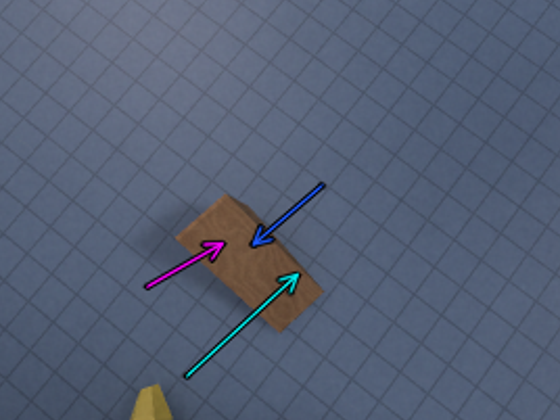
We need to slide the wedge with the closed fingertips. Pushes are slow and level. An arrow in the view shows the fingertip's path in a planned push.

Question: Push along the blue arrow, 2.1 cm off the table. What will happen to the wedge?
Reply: It slides along with almost no turn.
